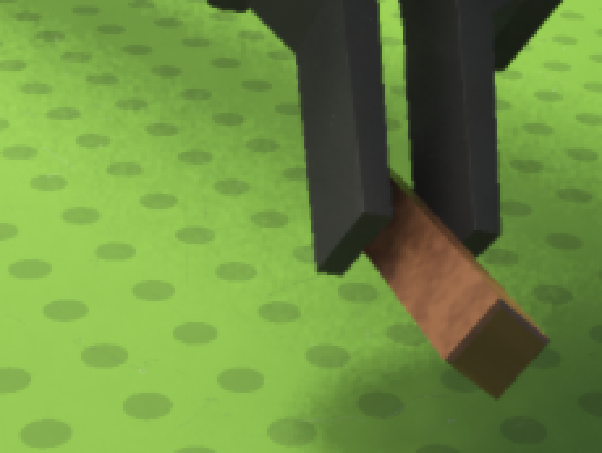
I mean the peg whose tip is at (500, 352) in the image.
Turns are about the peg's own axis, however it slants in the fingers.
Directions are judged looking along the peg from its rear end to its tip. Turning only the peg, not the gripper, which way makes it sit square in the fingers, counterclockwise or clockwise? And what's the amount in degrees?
clockwise, 27 deg
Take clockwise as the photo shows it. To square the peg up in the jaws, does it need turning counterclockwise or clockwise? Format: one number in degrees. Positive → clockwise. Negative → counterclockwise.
-27
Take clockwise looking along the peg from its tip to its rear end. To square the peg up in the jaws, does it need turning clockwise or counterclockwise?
counterclockwise
